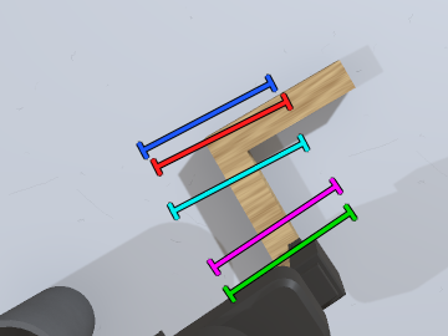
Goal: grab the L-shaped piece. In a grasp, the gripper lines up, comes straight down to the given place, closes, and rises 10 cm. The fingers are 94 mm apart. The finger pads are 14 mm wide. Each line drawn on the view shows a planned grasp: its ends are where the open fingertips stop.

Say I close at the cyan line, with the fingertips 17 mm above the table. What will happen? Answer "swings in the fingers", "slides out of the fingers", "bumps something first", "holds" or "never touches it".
holds
